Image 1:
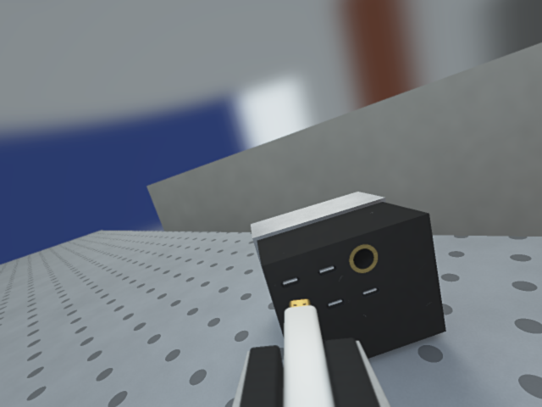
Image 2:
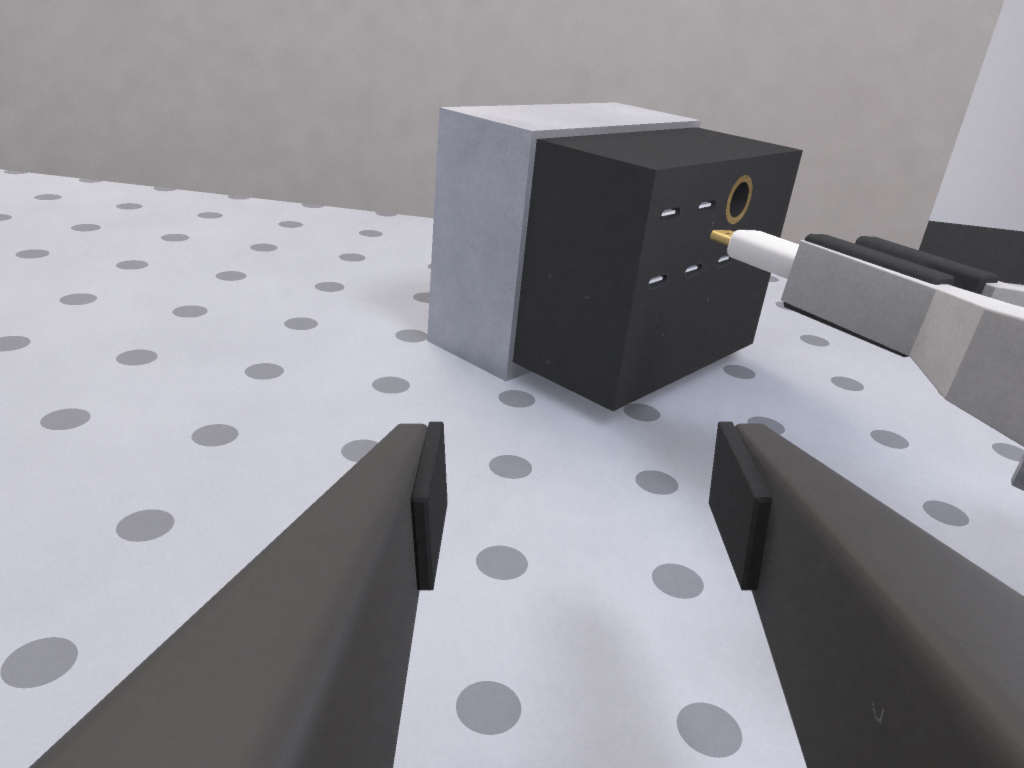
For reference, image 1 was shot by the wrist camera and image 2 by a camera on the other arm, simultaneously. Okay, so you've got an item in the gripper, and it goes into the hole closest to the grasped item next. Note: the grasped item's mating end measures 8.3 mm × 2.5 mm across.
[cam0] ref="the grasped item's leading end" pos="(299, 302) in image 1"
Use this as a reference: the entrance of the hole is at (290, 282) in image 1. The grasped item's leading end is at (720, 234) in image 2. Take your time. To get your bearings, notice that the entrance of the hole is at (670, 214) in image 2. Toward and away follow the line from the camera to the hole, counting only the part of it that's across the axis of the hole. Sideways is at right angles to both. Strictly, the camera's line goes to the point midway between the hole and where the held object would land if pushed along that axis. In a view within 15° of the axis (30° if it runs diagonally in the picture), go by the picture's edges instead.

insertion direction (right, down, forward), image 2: [-0.73, -0.38, 0.57]

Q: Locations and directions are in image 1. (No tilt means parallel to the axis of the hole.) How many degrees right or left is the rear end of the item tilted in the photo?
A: 10° left.

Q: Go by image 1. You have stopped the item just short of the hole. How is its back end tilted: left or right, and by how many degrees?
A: Left, 10°
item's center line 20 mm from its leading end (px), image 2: (788, 260)
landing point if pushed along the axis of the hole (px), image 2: (670, 219)

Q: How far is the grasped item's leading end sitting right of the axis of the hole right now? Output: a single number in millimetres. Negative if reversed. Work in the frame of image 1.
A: 0.3
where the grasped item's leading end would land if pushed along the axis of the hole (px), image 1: (292, 284)
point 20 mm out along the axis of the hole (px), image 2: (741, 235)
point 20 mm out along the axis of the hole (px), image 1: (300, 307)
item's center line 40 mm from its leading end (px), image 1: (308, 403)

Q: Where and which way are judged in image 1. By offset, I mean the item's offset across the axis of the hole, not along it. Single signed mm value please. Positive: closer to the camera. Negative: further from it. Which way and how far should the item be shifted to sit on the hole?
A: 1.5

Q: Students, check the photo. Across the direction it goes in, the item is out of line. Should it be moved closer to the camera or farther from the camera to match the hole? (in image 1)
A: Closer

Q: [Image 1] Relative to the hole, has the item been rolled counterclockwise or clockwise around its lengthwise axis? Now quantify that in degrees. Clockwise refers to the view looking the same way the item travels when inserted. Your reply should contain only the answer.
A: clockwise, 6°

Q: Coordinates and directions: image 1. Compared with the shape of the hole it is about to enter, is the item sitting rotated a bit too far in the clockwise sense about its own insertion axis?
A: Yes

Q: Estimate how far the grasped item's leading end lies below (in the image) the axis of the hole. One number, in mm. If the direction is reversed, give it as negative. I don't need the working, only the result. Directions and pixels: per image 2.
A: 1.3

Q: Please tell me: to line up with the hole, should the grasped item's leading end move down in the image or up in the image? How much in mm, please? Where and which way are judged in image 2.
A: up, 1.3 mm
